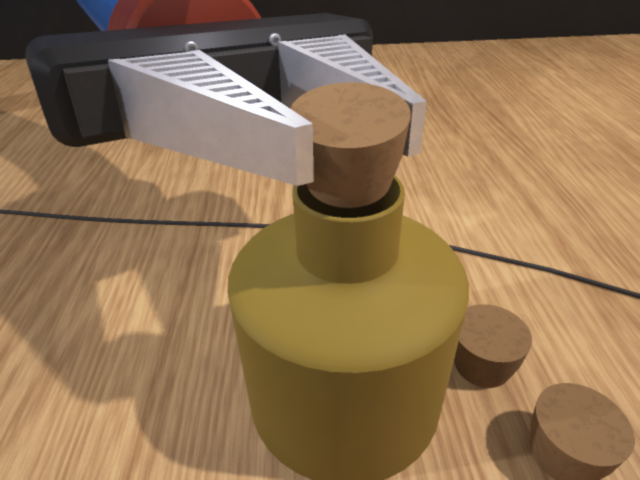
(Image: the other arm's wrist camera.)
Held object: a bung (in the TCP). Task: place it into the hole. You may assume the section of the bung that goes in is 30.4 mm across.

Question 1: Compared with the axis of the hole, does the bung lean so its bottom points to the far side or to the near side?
far side
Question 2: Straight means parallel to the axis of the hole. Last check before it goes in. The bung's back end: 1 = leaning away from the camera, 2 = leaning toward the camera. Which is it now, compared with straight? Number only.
2
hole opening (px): [348, 188]
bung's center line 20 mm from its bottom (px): [349, 121]
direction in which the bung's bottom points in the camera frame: [0.04, 0.69, 0.72]
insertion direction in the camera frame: [0.02, 0.79, 0.62]
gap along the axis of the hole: 3.1 mm
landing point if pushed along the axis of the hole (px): [348, 188]
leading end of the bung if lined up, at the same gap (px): [348, 179]
